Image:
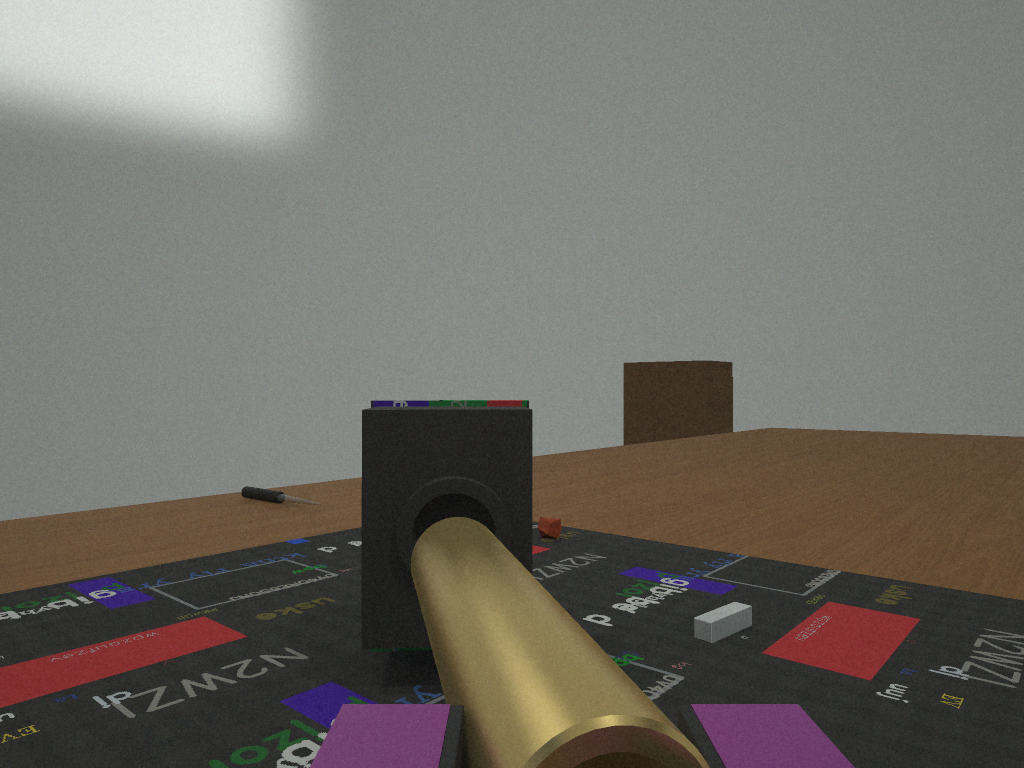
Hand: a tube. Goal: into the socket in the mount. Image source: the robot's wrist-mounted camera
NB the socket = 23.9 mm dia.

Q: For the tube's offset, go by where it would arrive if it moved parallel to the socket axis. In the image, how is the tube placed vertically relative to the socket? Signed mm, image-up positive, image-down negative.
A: +0.6 mm
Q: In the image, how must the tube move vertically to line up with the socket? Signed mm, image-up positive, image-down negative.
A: -0.6 mm
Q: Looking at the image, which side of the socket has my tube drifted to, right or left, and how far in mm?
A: Right, 1.2 mm
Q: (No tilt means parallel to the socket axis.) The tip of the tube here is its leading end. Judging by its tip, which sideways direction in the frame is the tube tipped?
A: Left
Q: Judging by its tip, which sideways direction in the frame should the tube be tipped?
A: Right
